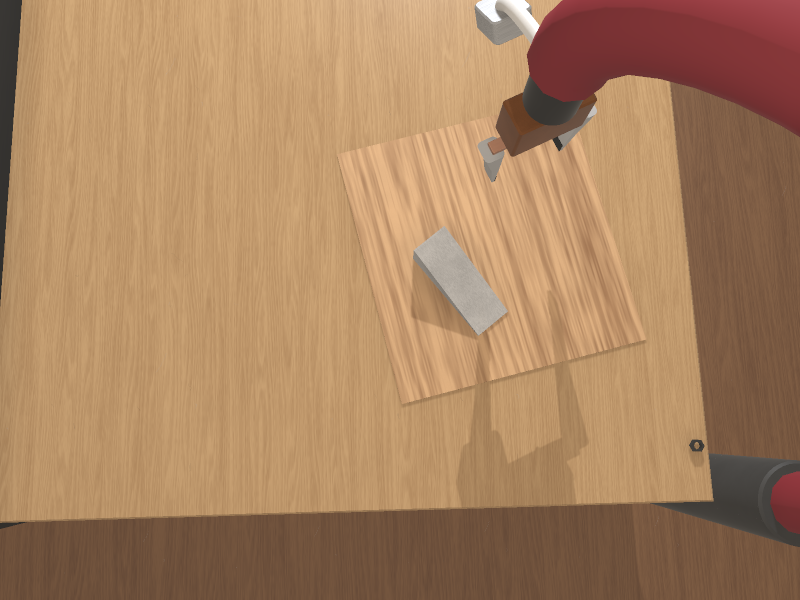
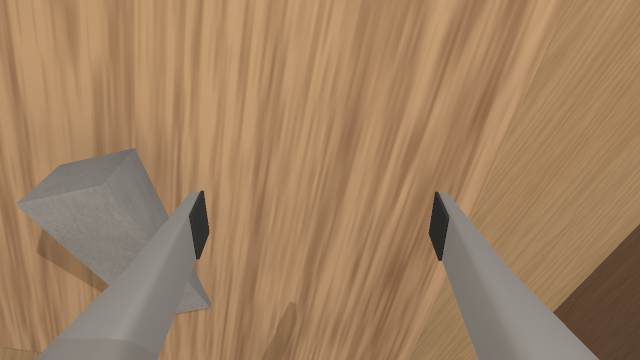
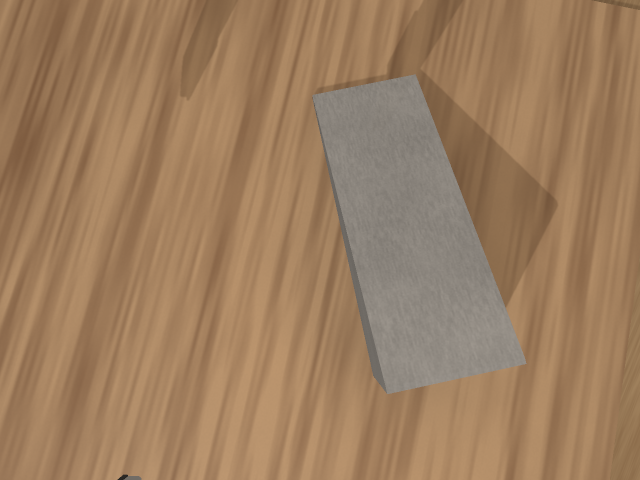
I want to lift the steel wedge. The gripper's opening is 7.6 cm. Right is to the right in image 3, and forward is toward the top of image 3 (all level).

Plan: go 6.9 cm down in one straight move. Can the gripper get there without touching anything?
Yes.
